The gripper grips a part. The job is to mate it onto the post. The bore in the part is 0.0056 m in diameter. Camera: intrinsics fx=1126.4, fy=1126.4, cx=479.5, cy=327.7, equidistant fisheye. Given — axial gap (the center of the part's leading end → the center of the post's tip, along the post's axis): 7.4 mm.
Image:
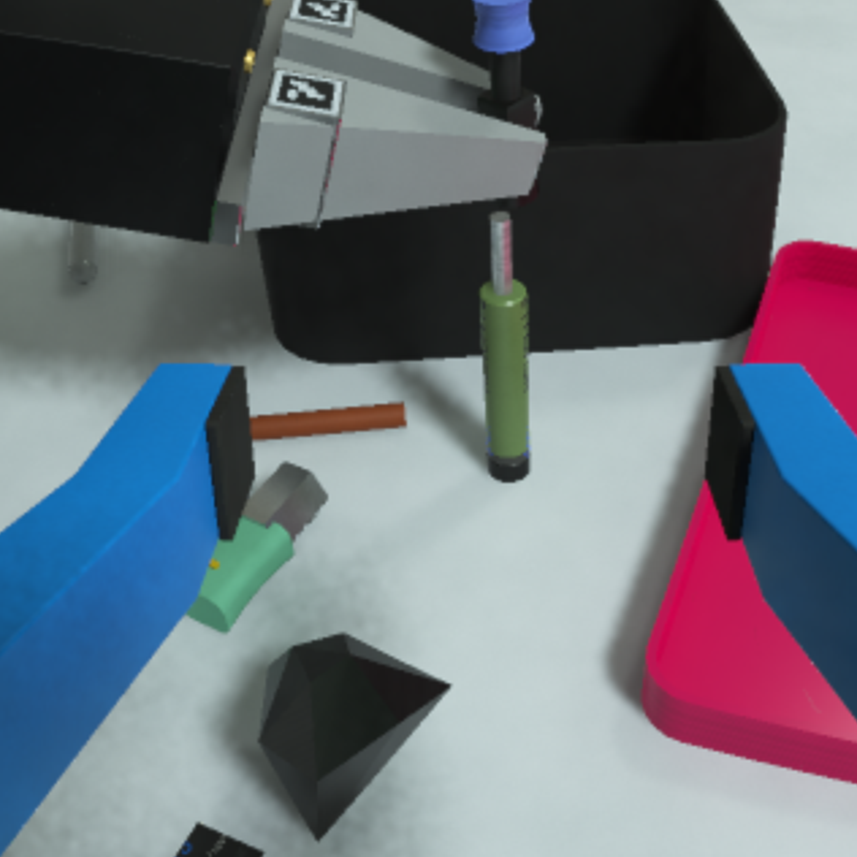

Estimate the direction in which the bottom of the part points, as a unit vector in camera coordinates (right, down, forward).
[0.06, 0.74, 0.67]

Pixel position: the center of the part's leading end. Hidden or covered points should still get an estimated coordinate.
(511,192)

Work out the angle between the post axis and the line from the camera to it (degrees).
58 degrees

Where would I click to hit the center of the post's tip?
(500,217)

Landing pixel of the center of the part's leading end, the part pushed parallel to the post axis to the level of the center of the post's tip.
(512,216)

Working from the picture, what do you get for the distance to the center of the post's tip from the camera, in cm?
29.3 cm

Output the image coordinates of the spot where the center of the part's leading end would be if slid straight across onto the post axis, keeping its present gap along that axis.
(499,192)
